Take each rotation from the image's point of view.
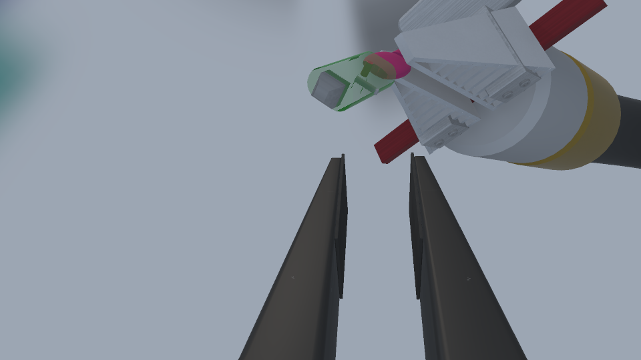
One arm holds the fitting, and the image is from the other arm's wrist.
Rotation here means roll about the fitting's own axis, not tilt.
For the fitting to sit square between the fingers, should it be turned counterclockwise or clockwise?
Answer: Clockwise
